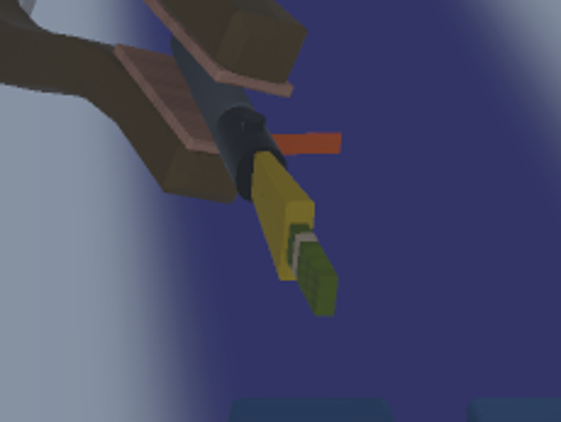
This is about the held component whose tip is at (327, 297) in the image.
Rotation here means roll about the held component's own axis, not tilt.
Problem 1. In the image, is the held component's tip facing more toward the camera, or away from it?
Toward

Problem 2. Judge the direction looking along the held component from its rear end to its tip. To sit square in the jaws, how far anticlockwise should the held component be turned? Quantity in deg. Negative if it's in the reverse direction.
17.8
